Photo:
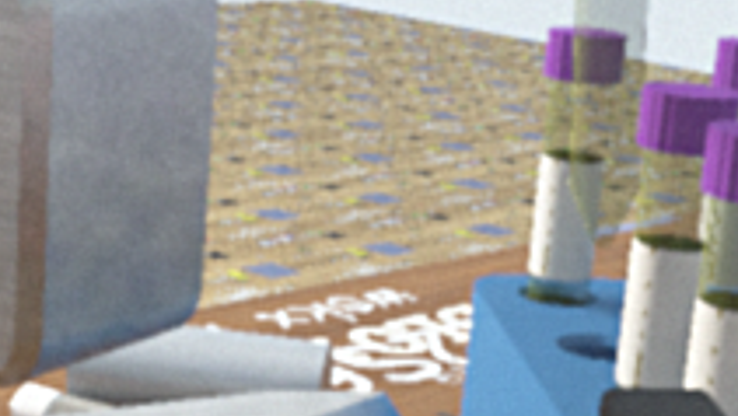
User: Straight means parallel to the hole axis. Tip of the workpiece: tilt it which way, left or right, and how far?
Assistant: 4° to the left
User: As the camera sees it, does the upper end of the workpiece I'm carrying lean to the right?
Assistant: No
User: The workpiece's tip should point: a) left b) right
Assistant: a
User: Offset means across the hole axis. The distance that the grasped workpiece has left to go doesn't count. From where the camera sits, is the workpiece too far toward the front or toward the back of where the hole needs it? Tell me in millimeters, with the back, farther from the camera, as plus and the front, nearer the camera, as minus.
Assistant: -4.2 mm
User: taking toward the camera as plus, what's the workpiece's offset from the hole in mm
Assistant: +4.2 mm
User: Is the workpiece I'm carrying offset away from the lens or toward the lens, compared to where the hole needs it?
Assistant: It's offset toward the lens.
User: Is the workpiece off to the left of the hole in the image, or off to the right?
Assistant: It's off to the left.
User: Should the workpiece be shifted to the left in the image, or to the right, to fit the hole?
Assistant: It should be shifted to the right.
